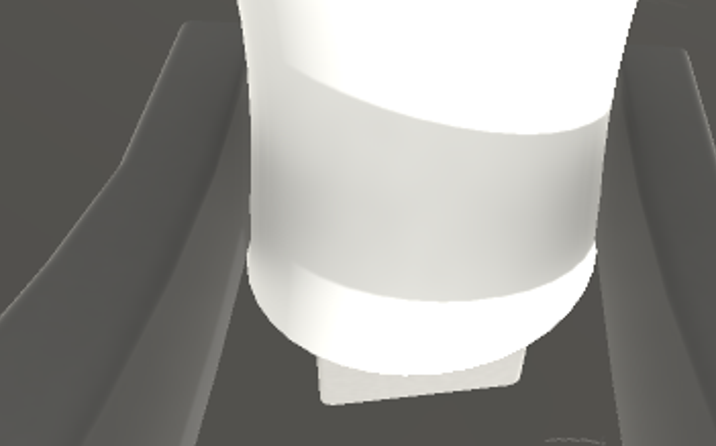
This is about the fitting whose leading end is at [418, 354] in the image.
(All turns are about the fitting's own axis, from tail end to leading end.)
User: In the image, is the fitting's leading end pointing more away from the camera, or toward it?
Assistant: away
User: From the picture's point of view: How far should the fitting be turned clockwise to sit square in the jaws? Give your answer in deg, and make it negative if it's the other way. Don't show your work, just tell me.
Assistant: +8
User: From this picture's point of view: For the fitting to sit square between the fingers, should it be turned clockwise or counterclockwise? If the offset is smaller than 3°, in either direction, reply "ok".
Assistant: clockwise
